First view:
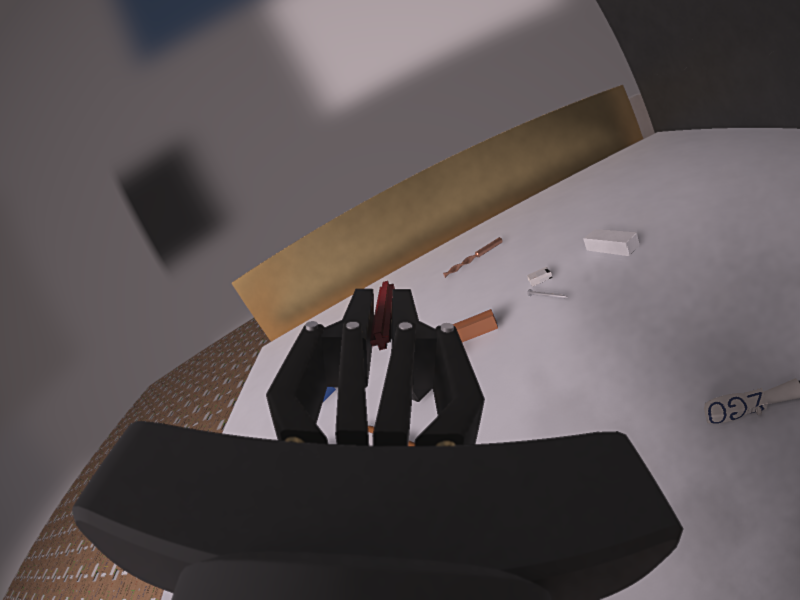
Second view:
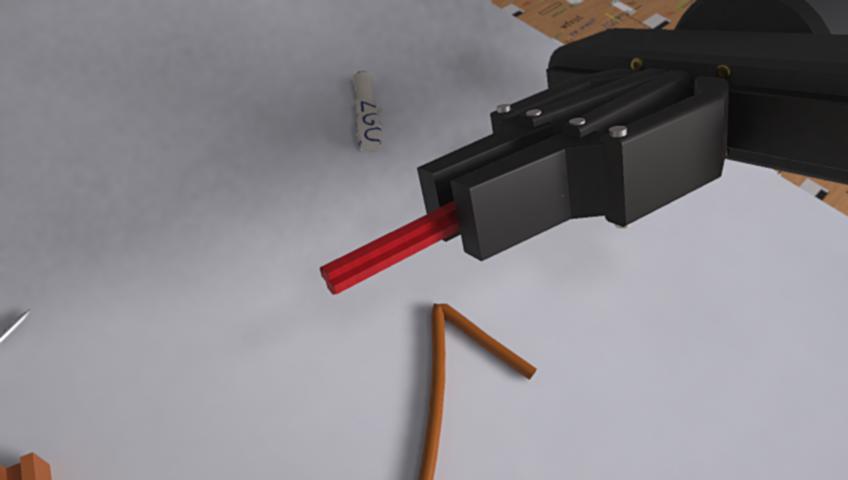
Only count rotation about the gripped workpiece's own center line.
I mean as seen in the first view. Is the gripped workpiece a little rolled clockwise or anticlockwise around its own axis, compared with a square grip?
anticlockwise
